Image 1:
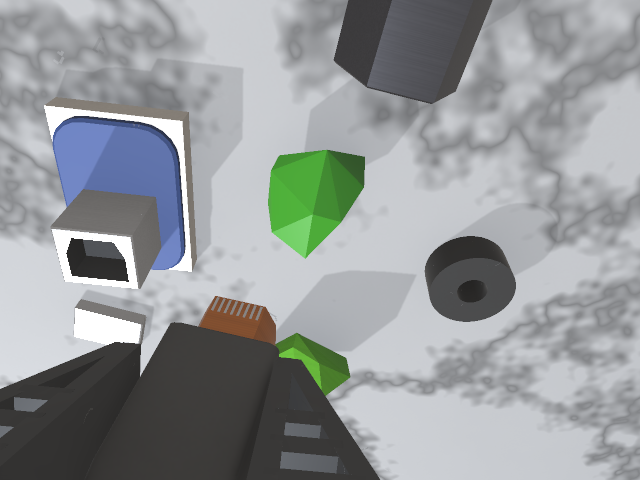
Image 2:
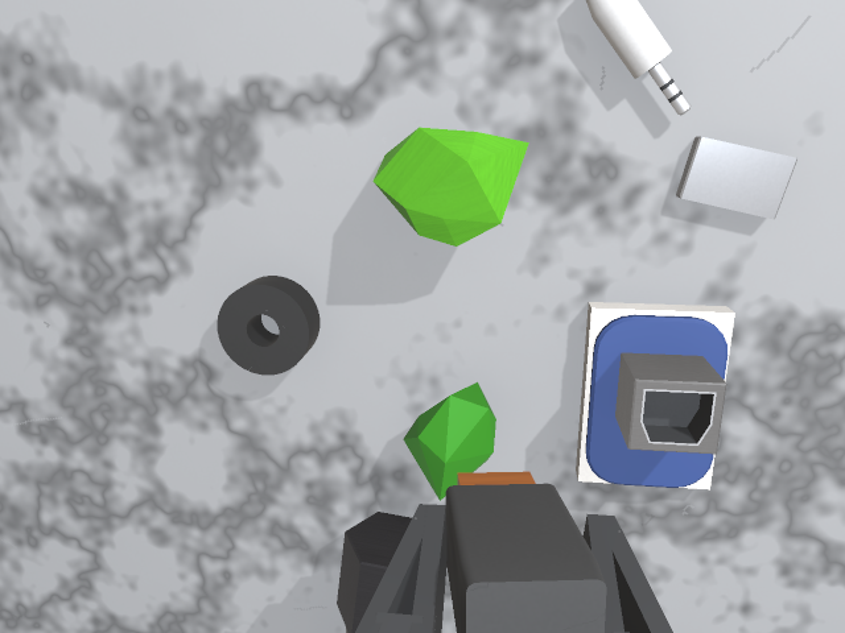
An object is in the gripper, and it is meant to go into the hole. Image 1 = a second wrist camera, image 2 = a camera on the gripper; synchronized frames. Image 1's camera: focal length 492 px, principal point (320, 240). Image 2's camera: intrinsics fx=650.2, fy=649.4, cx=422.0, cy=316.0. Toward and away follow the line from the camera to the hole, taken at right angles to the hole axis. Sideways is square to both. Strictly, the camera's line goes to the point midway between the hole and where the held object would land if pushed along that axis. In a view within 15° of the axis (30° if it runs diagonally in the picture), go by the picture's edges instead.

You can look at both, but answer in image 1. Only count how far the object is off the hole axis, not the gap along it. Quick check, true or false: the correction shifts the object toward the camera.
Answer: False

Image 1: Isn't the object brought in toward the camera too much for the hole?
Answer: Yes

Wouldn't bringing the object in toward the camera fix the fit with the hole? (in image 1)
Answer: No

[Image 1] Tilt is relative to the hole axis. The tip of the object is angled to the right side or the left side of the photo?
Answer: It is angled to the right side.

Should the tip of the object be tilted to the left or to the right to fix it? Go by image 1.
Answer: The tip should be tilted to the left.

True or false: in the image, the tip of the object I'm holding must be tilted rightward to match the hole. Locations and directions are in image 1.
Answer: False

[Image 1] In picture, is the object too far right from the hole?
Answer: Yes

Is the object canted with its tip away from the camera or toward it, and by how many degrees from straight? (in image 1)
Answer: Tip toward the camera, 9.5°
